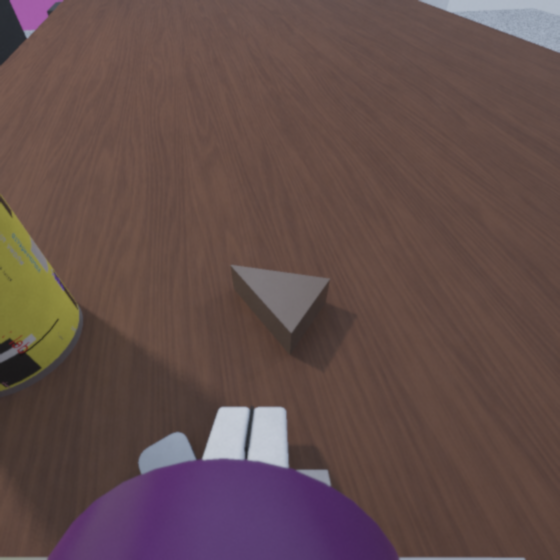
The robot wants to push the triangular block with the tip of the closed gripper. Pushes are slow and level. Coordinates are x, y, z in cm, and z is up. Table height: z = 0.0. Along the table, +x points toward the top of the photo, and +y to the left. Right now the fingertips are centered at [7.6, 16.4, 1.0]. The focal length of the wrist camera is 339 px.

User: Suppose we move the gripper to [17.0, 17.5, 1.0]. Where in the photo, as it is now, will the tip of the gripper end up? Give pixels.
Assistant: [243, 267]

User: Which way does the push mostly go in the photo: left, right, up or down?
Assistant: up

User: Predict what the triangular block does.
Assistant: It slides, and turns clockwise by about 25° (seen from above).

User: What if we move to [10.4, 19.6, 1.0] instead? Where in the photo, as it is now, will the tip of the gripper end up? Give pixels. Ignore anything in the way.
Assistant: [187, 367]

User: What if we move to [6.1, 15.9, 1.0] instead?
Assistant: [263, 471]
